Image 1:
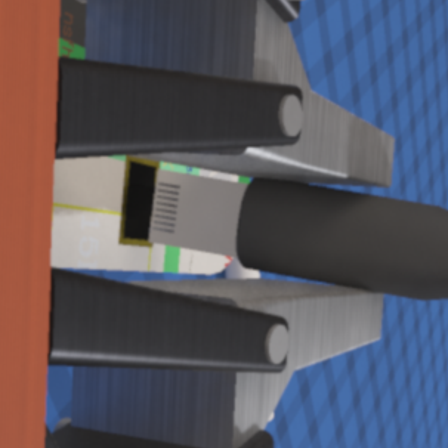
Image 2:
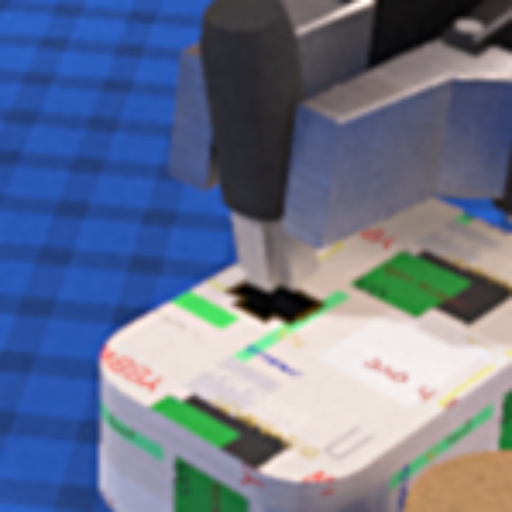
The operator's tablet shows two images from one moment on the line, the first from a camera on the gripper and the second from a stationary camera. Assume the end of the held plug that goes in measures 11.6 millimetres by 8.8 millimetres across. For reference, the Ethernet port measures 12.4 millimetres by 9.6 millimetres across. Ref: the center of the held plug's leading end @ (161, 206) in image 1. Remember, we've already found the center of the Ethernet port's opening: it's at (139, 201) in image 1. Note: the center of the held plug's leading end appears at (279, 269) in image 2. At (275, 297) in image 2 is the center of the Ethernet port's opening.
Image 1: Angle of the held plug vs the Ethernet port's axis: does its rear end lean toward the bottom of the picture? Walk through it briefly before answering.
Tip at (161, 206)
30 mm back along its center line: (343, 238)
If it were straight, that would be at (335, 223)
The difference has a component of 13.6 px toward the bottom of the picture
At about 6.51 px/mm, that's 13.6 / 6.51 = 2.1 mm
Its rear end leans asin(2.1 / 30) = 4° that way, so its tip points toward the top of the picture
So: yes
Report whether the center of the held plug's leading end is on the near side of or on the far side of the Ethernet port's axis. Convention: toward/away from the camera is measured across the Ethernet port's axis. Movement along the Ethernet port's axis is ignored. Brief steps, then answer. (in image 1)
Image 1: tip at (161, 206), Ethernet port at (139, 201)
Image 2: tip at (279, 269), Ethernet port at (275, 297)
Let g be the gap along the axis, d the offset away from image 1's camera, and s the offset downward in image 1
s ≈ 0.4 mm
In image 1 it looks 3.3 mm out along the axis: 0.82 g + 0.57 d = 3.3
In image 2 it looks 4.6 mm out along the axis: 0.83 g - 0.44 d + 0.33 s = 4.6
Solving: g = 4.8 mm, d = -1.1 mm
So: near side
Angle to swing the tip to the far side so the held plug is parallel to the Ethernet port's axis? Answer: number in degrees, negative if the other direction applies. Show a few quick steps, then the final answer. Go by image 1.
Tip at (161, 206)
30 mm back along its center line: (343, 238)
If it were straight, that would be at (335, 223)
The difference has a component of 12.0 px to the far side
At about 2.47 px/mm, that's 12.0 / 2.47 = 4.9 mm
Its rear end leans asin(4.9 / 30) = 9° that way, so its tip points to the near side
So: +9
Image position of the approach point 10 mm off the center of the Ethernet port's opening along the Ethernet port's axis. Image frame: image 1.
(194, 207)
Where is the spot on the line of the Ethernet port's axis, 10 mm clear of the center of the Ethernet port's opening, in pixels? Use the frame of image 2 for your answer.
(278, 246)
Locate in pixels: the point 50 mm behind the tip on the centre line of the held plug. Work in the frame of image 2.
(243, 10)
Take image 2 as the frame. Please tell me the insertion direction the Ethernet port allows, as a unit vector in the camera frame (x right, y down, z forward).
[-0.04, 0.90, 0.44]
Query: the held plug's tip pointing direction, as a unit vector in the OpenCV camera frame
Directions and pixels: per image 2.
[0.11, 0.85, 0.51]
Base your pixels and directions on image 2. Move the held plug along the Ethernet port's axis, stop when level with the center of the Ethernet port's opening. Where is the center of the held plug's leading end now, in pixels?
(278, 294)
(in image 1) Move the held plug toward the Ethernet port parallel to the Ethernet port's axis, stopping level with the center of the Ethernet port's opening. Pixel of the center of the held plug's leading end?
(135, 203)
